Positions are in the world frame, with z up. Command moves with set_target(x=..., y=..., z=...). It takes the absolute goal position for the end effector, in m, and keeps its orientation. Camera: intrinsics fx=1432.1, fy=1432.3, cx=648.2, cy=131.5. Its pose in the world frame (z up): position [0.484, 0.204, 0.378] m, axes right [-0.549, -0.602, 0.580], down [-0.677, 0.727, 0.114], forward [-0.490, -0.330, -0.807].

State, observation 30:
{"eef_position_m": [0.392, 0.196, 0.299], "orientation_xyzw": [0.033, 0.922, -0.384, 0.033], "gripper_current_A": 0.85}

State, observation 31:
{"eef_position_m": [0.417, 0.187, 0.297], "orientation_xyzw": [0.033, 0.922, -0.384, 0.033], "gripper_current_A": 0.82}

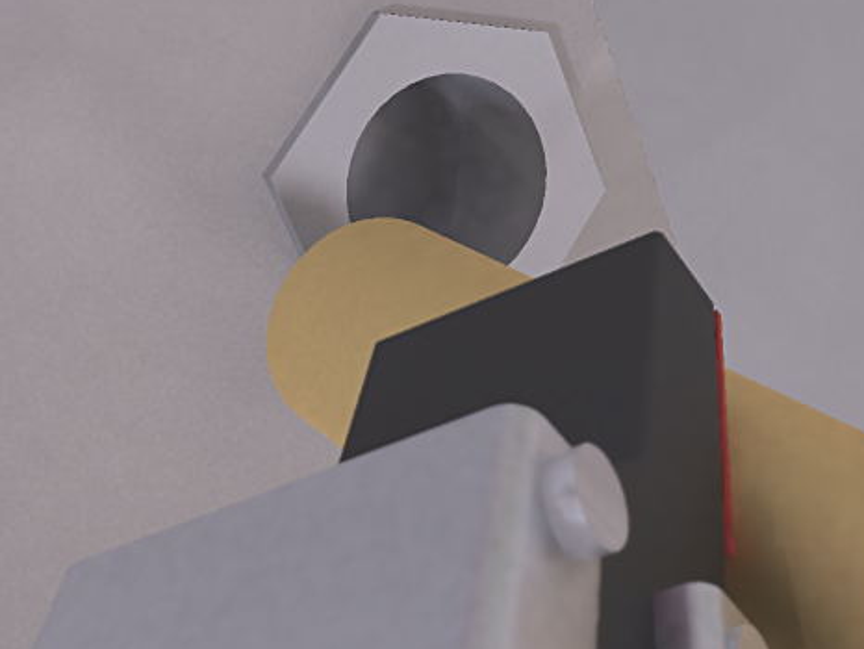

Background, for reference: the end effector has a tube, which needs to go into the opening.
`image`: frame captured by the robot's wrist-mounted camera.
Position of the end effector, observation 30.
[0.392, 0.196, 0.299]
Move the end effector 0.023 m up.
set_target(x=0.417, y=0.187, z=0.320)
